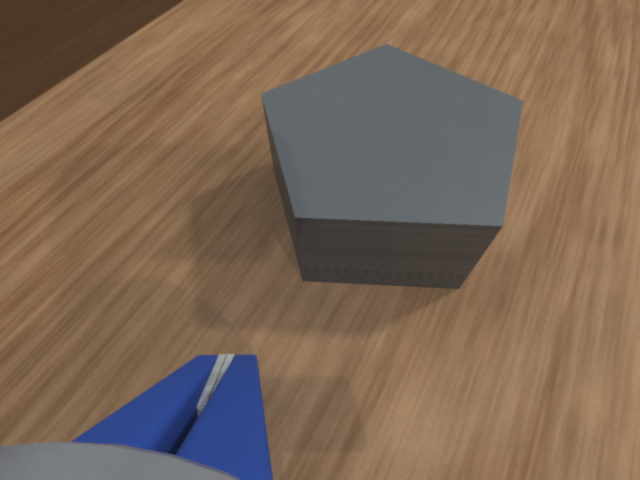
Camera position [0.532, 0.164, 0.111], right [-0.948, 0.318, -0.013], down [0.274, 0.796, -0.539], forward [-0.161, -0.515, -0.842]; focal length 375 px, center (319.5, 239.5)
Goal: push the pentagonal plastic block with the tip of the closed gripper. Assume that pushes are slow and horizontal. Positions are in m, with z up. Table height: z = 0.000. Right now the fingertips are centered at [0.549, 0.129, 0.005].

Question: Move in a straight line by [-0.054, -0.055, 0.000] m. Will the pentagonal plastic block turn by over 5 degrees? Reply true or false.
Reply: true
